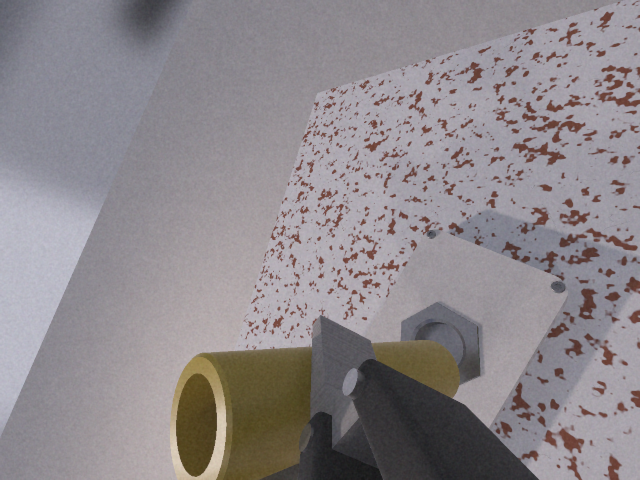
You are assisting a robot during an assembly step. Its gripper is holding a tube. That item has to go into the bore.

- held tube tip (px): (428, 371)
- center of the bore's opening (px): (436, 346)
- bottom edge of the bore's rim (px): (437, 372)
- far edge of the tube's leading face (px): (402, 366)
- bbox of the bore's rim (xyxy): [413, 321, 462, 372]
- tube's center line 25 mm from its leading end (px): (402, 377)
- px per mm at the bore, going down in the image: 1.6
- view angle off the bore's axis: 17°
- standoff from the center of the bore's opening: 51 mm
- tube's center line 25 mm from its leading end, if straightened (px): (408, 371)
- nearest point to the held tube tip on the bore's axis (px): (405, 339)
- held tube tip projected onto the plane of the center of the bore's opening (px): (457, 371)

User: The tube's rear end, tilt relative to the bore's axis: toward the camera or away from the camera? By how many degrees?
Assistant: 7° away

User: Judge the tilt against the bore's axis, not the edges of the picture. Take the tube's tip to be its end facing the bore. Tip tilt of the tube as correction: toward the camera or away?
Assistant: As correction, the tip should be tilted 7° away from the camera.

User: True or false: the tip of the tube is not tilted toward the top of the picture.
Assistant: False

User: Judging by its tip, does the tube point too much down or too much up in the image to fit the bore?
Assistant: up

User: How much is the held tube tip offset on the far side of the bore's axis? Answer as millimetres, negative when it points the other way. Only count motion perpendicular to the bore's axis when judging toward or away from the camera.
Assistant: -12
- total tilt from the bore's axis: 9°
